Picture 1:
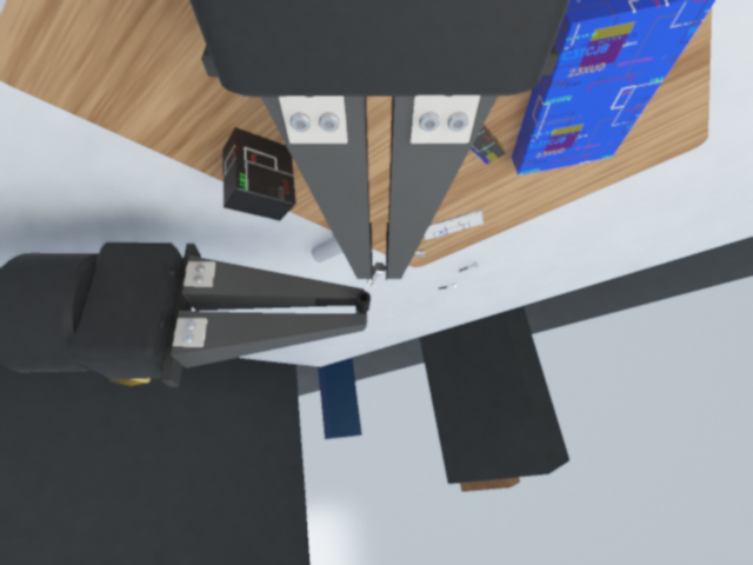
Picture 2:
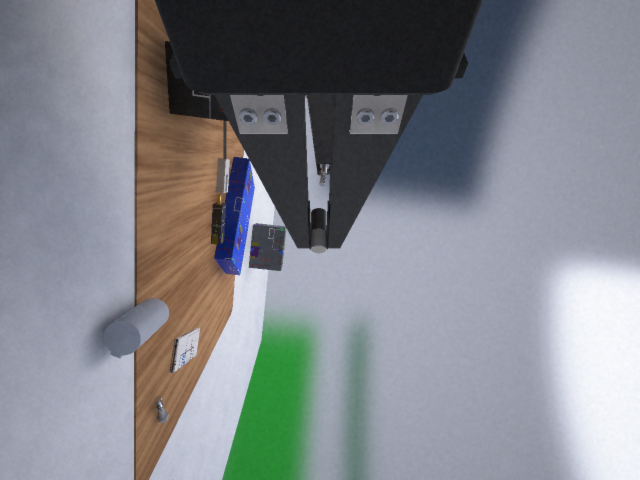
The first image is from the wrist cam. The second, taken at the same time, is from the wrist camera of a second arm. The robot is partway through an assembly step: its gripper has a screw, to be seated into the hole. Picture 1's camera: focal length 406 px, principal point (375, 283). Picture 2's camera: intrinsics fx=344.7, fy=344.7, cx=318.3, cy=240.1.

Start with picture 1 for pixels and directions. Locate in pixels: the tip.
(369, 283)
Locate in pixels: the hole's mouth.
(363, 297)
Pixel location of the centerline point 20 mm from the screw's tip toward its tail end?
(378, 269)
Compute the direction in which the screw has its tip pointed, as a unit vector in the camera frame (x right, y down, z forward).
[-0.24, 0.36, 0.90]
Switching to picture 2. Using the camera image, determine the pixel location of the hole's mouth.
(318, 212)
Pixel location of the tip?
(322, 184)
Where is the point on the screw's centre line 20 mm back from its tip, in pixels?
(324, 166)
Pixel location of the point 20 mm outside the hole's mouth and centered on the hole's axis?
(318, 187)
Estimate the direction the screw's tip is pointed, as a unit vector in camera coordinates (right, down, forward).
[-0.09, 0.77, -0.63]
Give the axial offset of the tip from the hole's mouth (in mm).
24.3 mm
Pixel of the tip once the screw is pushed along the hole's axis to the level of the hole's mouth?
(322, 214)
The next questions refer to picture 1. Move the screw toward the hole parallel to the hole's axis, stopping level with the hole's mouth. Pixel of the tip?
(367, 300)
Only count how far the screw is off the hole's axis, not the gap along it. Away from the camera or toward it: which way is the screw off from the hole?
toward
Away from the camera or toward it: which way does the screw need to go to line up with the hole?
away
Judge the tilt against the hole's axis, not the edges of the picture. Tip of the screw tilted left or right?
Left
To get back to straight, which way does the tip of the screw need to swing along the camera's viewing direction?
Toward the camera
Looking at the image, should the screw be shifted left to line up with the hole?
Yes
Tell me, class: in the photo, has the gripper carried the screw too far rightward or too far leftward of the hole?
It has carried it too far rightward.
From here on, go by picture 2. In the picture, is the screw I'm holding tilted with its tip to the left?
Yes
